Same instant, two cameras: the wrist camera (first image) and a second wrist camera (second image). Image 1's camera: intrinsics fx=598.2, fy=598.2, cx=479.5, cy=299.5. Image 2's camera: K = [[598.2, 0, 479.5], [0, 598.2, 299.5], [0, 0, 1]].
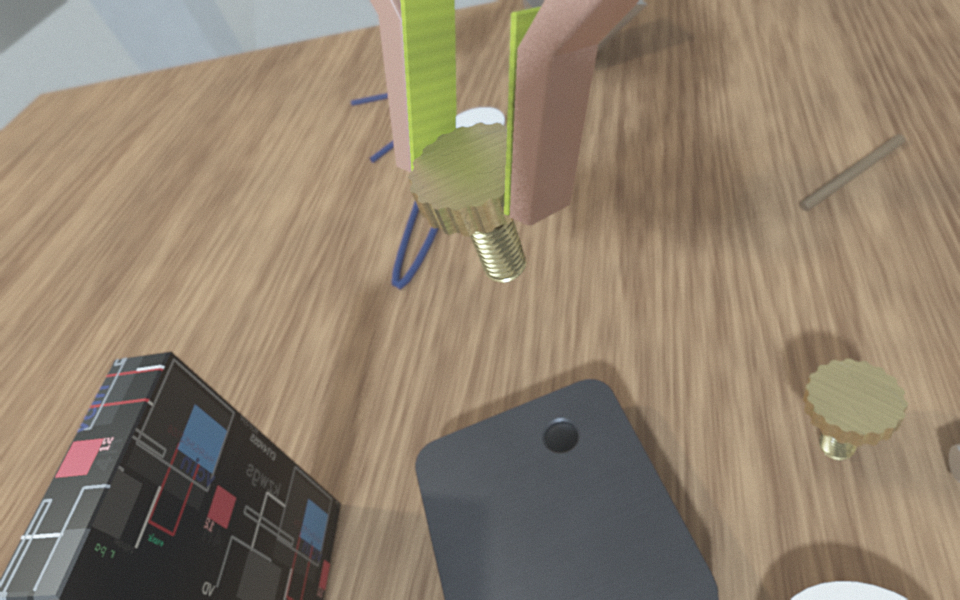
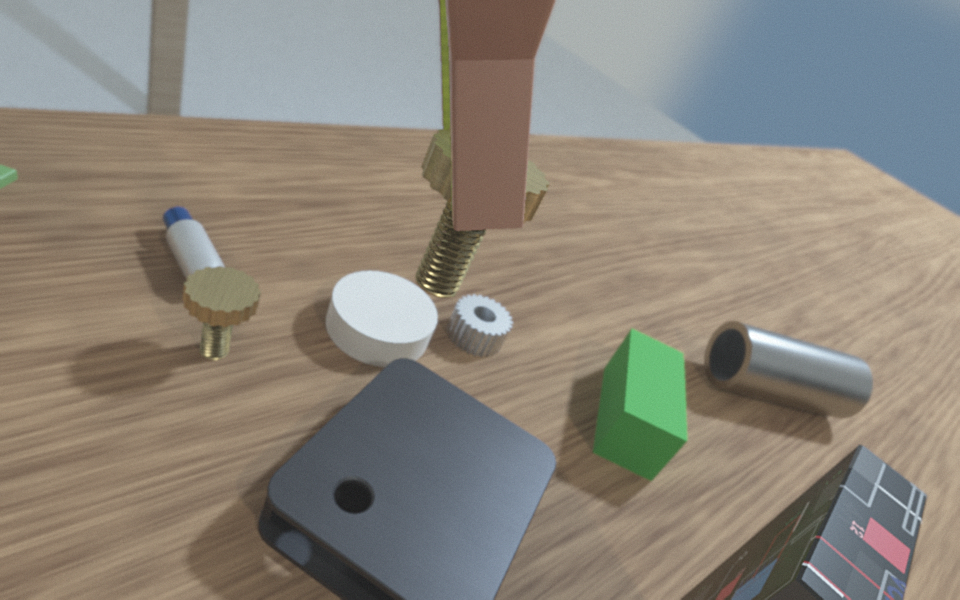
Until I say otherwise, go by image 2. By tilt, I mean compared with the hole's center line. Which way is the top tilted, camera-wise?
Away from the camera.
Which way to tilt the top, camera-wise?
Toward the camera.
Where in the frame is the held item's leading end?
(435, 284)
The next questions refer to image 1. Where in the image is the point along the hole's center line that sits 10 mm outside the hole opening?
(555, 420)
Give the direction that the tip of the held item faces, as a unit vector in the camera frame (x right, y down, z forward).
[0.26, 0.58, 0.77]
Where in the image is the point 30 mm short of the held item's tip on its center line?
(469, 165)
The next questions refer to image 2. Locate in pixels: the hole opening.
(353, 494)
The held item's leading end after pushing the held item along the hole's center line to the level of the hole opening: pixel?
(350, 494)
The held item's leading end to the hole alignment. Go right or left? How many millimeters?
right, 1 mm
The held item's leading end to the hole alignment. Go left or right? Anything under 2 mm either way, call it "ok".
ok
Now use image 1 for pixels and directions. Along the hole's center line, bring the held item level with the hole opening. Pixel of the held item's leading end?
(563, 433)
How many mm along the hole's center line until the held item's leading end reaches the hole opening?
80 mm
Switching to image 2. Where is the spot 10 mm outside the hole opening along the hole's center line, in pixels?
(362, 474)
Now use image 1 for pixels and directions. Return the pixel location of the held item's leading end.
(505, 266)
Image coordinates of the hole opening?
(560, 435)
